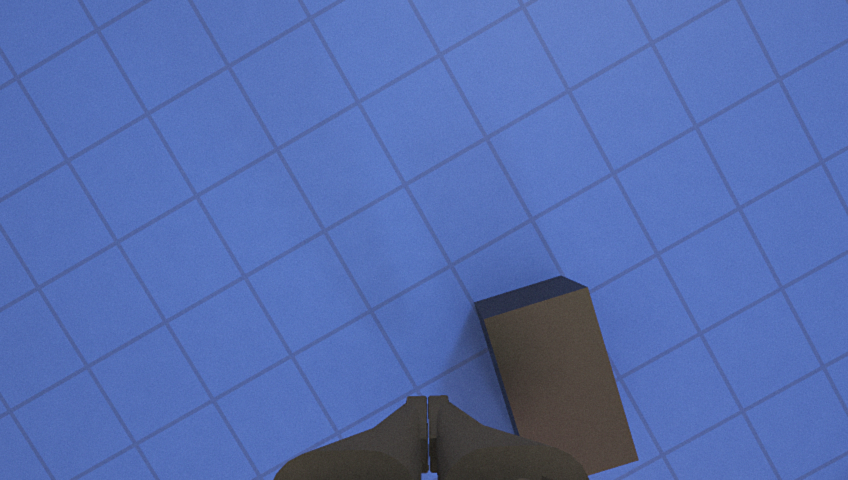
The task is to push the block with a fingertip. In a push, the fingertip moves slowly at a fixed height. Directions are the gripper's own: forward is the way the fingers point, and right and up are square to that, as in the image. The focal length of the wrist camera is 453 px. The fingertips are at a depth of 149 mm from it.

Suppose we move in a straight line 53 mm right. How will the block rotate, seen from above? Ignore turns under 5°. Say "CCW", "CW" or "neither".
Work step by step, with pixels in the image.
The push goes from [427, 410] to [587, 407].
In the image, it goes mostly right.
The center of mass is at [549, 375].
The push's line passes below the center of mass.
Pushing right, below the center of mass, turns it counterclockwise.
Answer: CCW
